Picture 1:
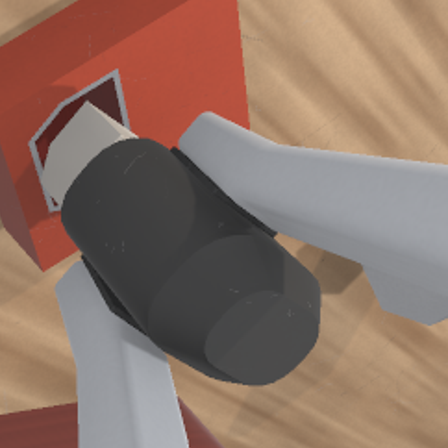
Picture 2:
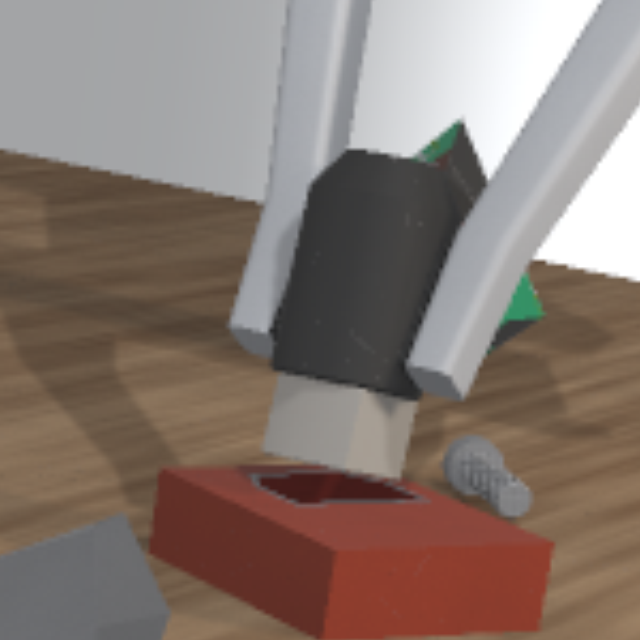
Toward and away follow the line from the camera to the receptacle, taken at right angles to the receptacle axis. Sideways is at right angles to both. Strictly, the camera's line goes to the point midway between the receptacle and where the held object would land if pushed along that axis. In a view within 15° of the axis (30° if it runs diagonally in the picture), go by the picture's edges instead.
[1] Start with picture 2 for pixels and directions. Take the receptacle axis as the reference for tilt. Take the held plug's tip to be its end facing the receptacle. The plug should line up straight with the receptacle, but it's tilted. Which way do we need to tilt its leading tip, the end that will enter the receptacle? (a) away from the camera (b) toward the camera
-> a

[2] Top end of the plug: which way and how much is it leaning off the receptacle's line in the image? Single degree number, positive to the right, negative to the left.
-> 4°

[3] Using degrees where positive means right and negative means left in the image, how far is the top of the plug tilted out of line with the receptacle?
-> 4°

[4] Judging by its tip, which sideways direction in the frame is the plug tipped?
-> Left

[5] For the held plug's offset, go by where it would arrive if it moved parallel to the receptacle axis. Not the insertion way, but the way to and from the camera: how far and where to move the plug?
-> 1.4 mm farther from the camera

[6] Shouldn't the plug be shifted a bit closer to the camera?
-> No

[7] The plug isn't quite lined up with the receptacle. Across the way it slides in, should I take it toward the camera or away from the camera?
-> away

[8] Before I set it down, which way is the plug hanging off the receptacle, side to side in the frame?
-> Left

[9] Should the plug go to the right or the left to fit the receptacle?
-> It should go to the right.
